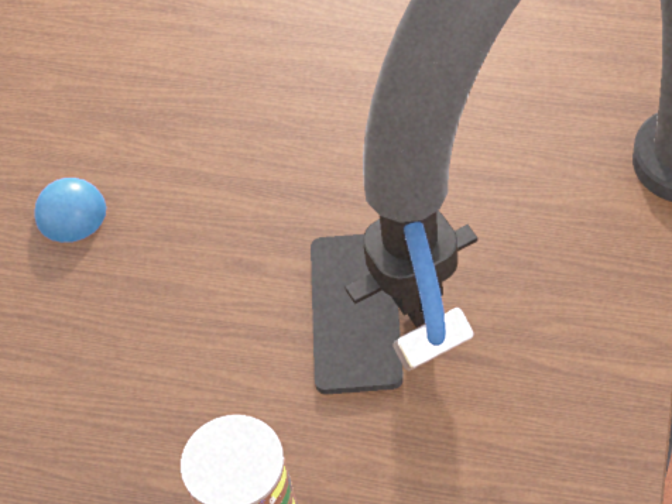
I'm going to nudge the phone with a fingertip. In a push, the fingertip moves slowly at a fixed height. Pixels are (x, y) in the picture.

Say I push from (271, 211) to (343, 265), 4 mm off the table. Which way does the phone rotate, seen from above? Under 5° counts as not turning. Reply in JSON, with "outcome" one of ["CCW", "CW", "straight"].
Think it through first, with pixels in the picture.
In the picture, it goes mostly right.
The center of mass is at (355, 311).
The push's line passes above the center of mass.
Pushing right, above the center of mass, turns it clockwise.
Answer: {"outcome": "CW"}
